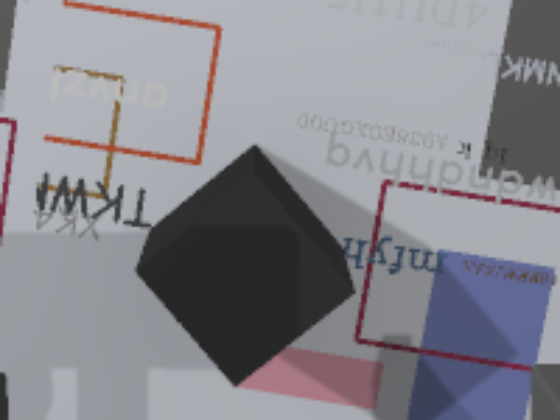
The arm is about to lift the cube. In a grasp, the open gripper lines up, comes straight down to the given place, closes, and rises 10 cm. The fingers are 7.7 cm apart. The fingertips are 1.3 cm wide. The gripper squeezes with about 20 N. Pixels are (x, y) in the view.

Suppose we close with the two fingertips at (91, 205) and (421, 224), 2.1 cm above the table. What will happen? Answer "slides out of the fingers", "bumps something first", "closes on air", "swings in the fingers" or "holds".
slides out of the fingers
